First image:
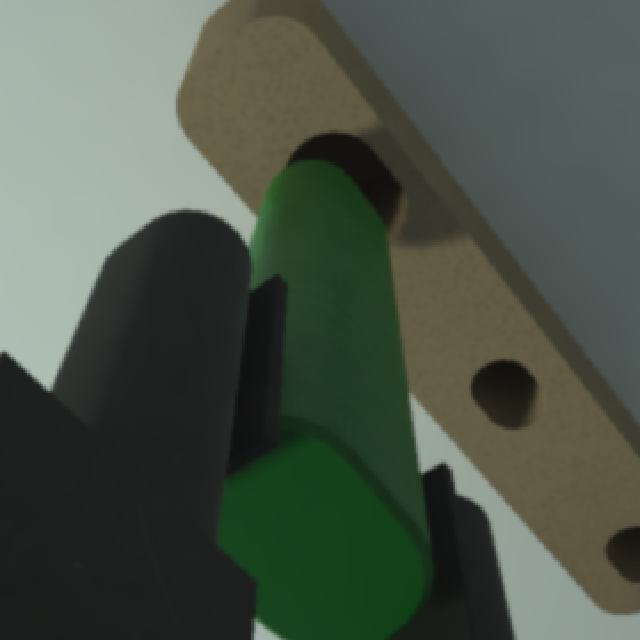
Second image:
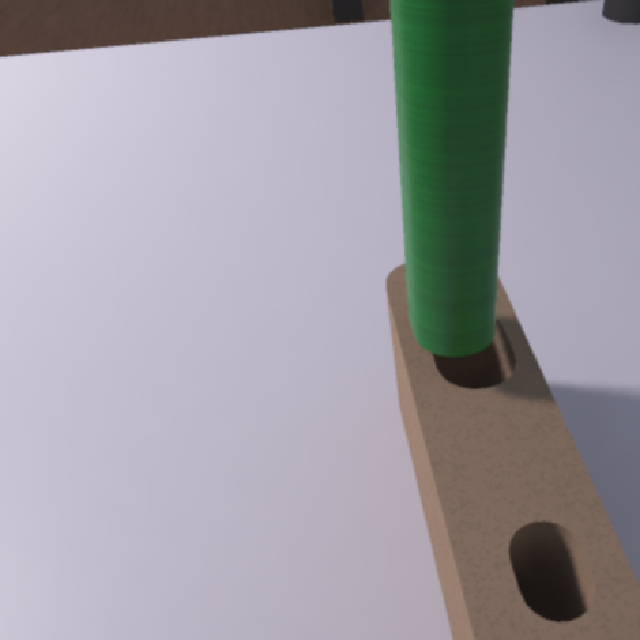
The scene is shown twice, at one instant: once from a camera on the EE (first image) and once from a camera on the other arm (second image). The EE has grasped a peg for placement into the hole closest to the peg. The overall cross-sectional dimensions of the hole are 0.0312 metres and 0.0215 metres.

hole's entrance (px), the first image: (346, 196)
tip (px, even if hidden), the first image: (326, 224)
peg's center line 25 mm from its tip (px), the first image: (323, 260)
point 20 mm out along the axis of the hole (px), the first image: (351, 233)
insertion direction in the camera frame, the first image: [-0.01, -0.49, 0.87]
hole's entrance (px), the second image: (470, 347)
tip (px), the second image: (450, 324)
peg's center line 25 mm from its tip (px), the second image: (449, 234)
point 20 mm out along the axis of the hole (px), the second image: (472, 288)
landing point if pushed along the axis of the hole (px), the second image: (450, 348)
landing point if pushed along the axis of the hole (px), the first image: (325, 209)
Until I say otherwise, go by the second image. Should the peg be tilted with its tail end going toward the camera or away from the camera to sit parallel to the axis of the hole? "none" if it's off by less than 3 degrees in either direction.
toward
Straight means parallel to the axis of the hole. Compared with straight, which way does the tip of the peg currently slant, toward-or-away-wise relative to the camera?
Toward the camera
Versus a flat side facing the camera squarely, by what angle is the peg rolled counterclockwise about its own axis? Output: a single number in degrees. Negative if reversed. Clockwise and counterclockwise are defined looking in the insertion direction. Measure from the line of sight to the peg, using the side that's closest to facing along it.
+12
